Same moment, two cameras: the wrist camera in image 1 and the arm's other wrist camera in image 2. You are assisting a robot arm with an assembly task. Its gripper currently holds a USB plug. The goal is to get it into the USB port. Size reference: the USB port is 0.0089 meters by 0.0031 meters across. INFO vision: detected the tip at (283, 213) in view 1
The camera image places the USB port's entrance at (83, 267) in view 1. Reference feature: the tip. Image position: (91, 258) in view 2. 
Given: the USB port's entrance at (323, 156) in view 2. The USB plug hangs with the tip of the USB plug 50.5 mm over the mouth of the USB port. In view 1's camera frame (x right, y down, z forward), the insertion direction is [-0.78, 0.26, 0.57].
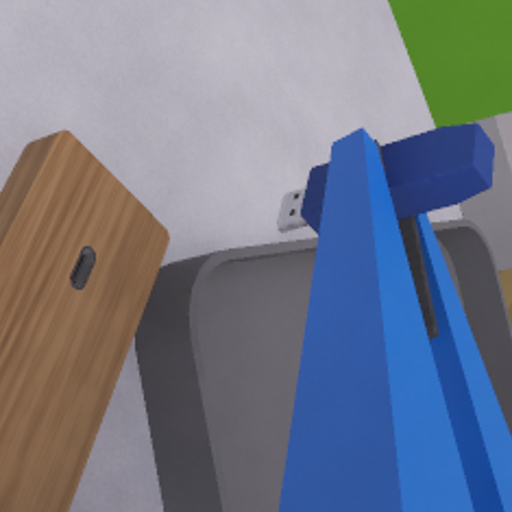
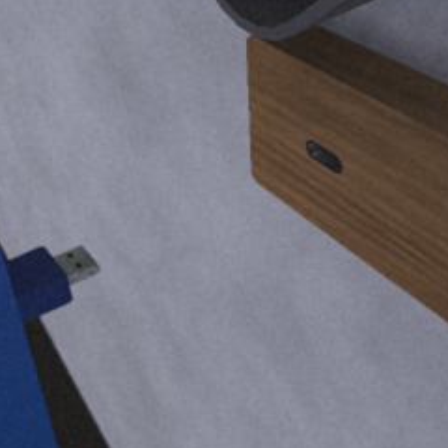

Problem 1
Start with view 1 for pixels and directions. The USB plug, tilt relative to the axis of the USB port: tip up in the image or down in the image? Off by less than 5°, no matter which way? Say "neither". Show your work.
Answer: Tip at (283, 213)
30 mm back along its center line: (434, 169)
If it were straight, that would be at (435, 174)
The difference has a component of 4.8 px up in the image
At about 6.31 px/mm, that's 4.8 / 6.31 = 0.8 mm
Its tail end leans asin(0.8 / 30) = 2° that way, so its tip points down in the image
So: neither

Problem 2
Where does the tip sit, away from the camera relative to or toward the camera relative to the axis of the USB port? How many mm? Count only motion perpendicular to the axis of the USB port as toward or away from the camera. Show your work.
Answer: View 1: tip at (283, 213), USB port at (83, 267)
View 2: tip at (91, 258), USB port at (323, 156)
Let g be the gap along the axis, d the offset away from view 1's camera, and s the offset downward in view 1
s ≈ -0.7 mm
In view 1 it looks 36.0 mm out along the axis: 0.71 g + 0.71 d = 36.0
In view 2 it looks -0.4 mm across the axis (down is positive): -1.0 d - 0.06 s = -0.4
Solving: g = 50.3 mm, d = 0.4 mm
So: away, 0.4 mm

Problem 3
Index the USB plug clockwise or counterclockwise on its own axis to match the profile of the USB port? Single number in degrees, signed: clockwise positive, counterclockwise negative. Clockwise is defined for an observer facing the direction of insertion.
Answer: 1

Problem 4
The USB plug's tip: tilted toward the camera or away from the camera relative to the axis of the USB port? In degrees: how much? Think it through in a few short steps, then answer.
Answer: If it were straight, the USB plug would be seen about 56° from end-on
It's seen about 57° from end-on
Its tail end leans 57 - 56 = 1° away from the camera, so its tip points toward the camera
So: toward, 1°

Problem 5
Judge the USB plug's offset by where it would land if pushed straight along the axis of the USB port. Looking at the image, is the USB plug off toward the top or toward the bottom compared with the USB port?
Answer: It's off toward the top of the image.
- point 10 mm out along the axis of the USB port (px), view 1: (118, 259)
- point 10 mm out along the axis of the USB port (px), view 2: (278, 176)
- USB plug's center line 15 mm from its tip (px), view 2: (20, 289)
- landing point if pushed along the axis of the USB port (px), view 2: (321, 155)
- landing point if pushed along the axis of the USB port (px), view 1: (83, 264)
